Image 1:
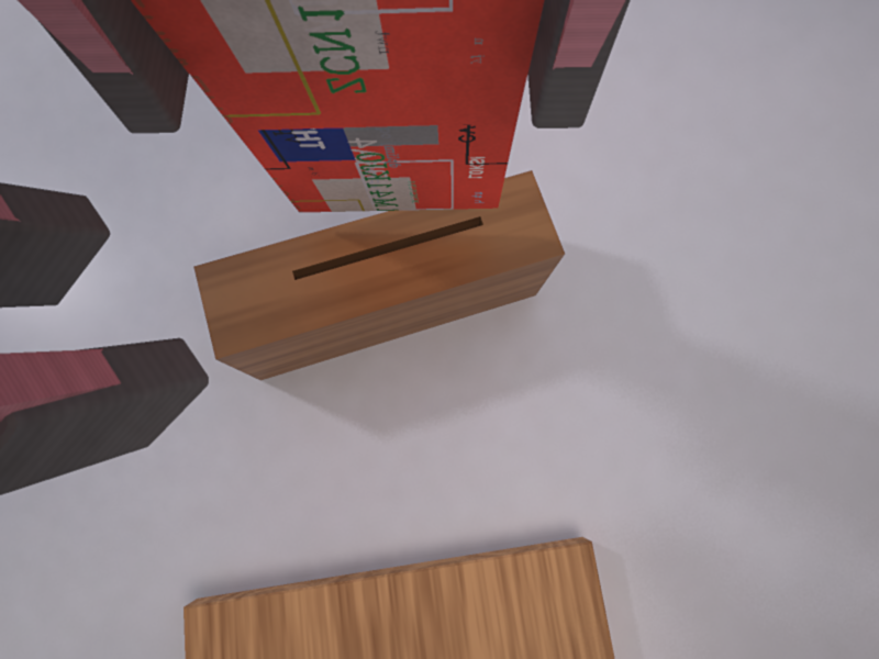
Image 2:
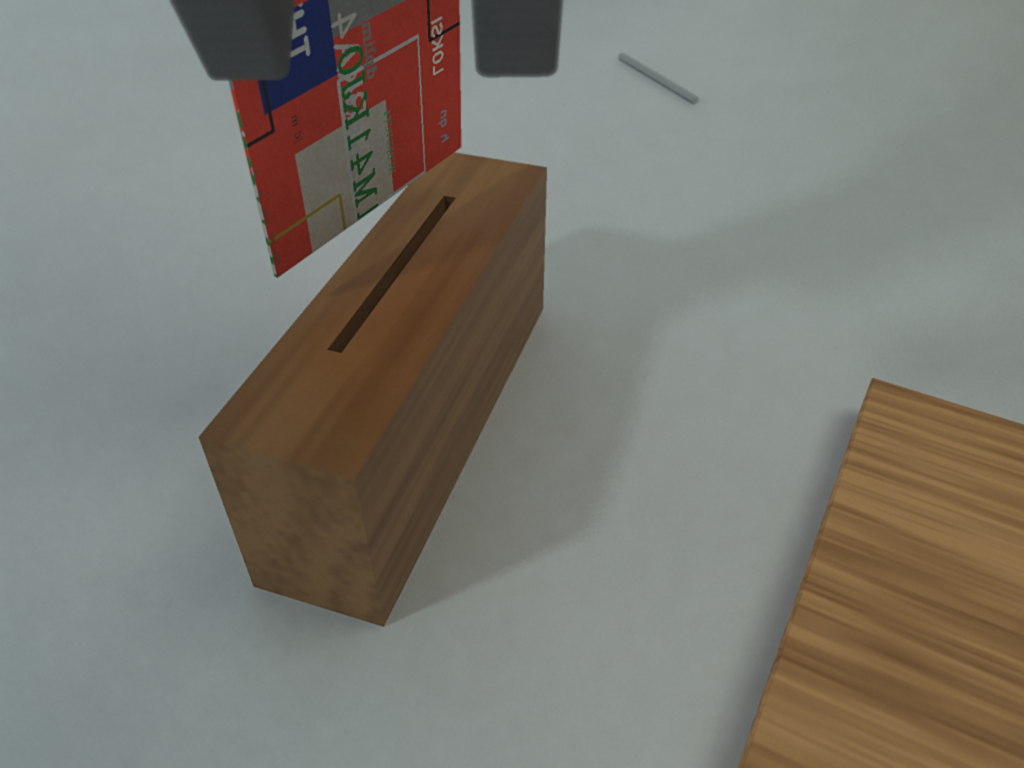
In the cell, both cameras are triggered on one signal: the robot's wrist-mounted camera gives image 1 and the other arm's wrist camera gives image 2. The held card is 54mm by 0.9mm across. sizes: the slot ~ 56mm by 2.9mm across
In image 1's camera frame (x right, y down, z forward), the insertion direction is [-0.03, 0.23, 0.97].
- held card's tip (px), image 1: (398, 209)
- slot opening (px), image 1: (389, 247)
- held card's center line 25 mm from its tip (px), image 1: (387, 169)
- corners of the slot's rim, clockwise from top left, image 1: (292, 270), (480, 216), (483, 225), (294, 280)
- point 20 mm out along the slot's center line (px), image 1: (384, 217)
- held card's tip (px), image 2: (375, 206)
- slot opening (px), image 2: (398, 265)
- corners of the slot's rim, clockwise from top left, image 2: (444, 195), (456, 197), (341, 353), (326, 349)
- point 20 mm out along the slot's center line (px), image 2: (388, 175)
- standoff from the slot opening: 9 mm
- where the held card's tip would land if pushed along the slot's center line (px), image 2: (381, 246)
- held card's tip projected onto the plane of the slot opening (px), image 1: (399, 223)

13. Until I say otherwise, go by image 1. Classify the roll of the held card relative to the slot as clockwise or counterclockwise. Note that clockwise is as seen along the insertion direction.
clockwise

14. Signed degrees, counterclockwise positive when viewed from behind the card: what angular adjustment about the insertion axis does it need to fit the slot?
+17.2

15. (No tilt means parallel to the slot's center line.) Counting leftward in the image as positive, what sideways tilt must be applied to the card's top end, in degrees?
-3.8°

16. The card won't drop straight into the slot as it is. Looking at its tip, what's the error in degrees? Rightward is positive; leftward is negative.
+3.8°

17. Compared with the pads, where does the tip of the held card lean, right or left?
right

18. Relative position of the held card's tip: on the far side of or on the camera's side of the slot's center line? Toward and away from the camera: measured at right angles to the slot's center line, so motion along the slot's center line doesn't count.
far side

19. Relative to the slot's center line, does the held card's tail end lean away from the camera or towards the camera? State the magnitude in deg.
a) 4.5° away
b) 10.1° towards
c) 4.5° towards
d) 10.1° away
c

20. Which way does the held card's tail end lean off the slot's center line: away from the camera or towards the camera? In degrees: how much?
4.5° towards

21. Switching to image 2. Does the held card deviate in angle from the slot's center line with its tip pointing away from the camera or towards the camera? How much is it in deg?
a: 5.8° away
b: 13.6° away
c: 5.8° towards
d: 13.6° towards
a

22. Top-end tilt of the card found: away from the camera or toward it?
The top end is tilted 5.8° toward the camera.
